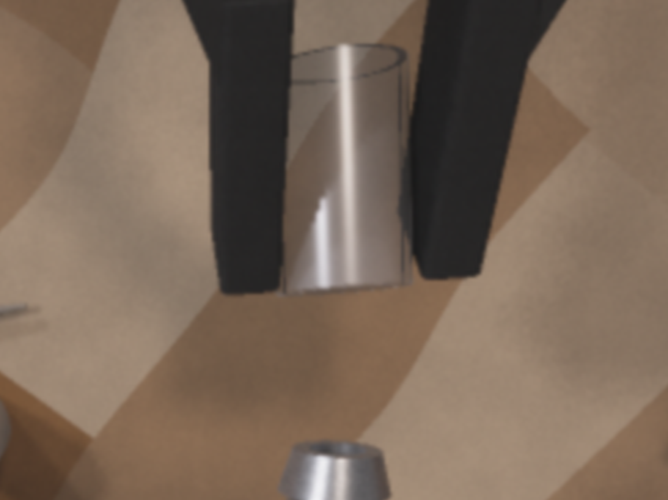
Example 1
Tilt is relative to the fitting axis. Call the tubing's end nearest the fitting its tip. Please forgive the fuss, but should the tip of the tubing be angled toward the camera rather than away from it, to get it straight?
No

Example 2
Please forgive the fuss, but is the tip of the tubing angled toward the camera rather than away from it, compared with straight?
Yes

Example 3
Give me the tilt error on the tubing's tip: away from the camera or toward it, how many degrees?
Toward the camera, 6°

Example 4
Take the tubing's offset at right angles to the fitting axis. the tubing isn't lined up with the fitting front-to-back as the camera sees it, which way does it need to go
forward, toward the camera

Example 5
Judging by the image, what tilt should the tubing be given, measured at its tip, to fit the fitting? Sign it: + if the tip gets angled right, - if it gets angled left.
-6°

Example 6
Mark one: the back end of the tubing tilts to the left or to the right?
left

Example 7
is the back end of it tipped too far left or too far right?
left

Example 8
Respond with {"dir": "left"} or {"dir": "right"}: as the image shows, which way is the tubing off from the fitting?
{"dir": "left"}
